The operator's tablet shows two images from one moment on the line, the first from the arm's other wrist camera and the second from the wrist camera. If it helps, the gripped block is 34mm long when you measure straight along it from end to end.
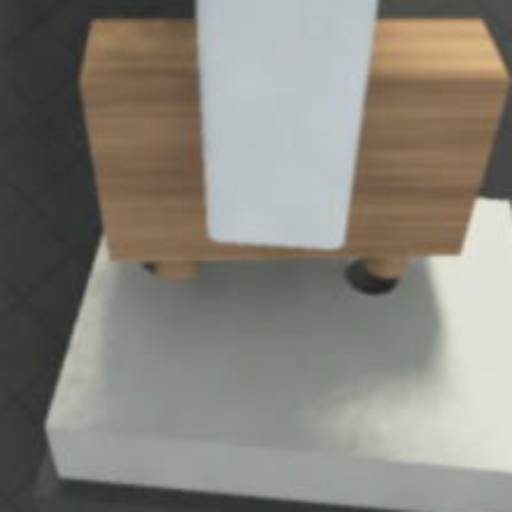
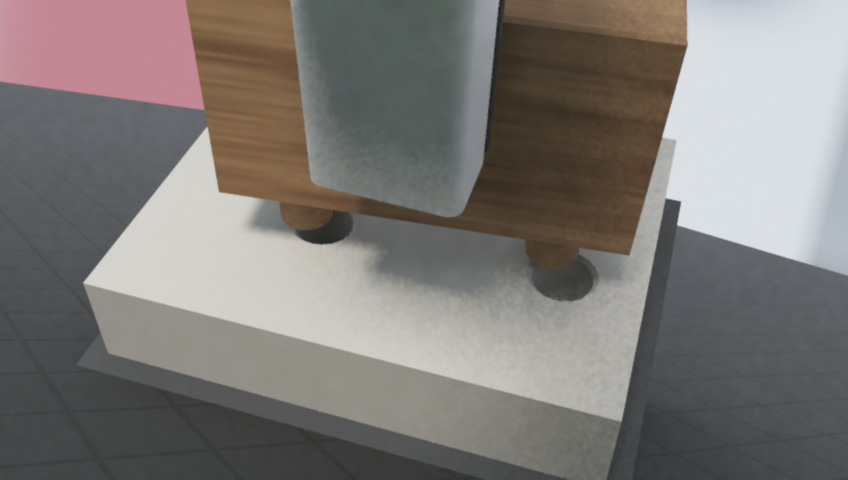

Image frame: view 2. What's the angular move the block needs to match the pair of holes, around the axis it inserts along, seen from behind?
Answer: 7 degrees clockwise

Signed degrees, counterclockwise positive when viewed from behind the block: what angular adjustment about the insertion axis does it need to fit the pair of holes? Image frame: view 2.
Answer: -7

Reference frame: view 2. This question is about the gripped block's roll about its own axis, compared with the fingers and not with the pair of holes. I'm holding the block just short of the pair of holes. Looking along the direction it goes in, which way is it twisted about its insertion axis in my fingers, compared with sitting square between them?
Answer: Counterclockwise

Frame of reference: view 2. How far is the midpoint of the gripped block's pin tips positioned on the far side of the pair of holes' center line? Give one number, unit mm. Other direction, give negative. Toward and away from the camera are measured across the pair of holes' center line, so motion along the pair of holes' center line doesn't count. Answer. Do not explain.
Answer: 1.5

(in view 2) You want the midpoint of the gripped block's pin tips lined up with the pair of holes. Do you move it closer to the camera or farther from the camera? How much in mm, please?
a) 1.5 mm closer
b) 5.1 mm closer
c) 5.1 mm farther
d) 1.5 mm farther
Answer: a

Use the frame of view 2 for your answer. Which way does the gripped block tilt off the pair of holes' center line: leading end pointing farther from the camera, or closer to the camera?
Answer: Farther

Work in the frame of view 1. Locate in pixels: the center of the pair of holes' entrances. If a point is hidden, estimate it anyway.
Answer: [268, 263]

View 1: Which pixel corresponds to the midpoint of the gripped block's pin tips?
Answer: [281, 266]

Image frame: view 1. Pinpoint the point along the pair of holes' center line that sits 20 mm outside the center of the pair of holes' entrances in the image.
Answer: [278, 153]

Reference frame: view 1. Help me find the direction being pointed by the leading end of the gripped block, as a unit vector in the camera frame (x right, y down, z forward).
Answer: [-0.03, 0.70, 0.72]

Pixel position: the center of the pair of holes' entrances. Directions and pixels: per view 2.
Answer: [439, 247]

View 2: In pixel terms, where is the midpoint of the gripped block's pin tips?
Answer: [427, 233]

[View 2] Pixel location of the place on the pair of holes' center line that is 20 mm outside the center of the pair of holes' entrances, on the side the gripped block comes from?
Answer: [443, 107]

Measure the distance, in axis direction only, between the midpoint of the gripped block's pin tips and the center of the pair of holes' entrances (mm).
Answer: 0.7 mm

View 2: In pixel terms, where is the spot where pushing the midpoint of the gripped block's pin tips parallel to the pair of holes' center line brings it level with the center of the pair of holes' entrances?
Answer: [427, 237]

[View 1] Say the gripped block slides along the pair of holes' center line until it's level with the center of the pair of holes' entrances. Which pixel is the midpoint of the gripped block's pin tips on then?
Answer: [281, 270]

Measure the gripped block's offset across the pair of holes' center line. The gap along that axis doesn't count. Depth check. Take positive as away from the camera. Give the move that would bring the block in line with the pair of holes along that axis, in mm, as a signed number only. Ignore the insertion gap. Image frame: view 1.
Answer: +1.0

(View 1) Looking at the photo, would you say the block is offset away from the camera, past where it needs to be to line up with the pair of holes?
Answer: No

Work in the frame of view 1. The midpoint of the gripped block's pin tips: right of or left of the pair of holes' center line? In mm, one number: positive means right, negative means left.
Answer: 1.9

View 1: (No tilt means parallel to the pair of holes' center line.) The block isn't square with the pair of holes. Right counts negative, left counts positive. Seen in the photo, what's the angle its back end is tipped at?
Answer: 2°

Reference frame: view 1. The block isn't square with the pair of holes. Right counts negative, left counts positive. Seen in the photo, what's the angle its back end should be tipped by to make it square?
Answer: -2°
